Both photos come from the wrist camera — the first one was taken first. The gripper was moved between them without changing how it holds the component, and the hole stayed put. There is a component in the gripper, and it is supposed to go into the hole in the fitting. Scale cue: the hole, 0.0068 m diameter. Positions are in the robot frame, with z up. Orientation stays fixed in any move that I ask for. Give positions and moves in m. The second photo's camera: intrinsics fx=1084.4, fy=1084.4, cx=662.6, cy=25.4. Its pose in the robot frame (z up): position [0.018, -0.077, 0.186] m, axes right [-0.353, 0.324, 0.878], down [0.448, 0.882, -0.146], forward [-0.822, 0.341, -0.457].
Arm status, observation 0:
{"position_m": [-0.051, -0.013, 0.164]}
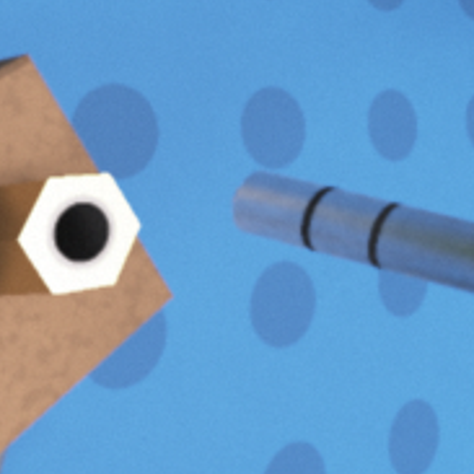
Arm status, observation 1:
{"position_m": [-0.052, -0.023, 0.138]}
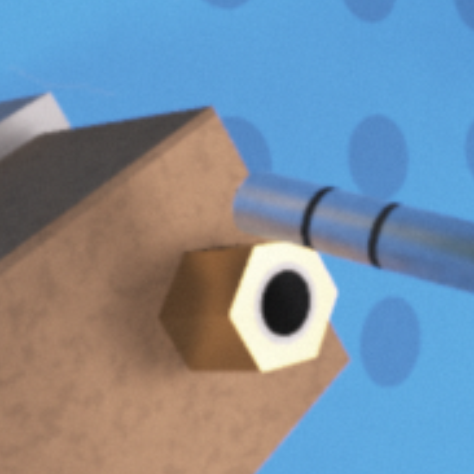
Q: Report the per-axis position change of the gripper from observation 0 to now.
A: [-0.001, -0.010, -0.026]

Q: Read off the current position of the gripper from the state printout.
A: [-0.052, -0.023, 0.138]
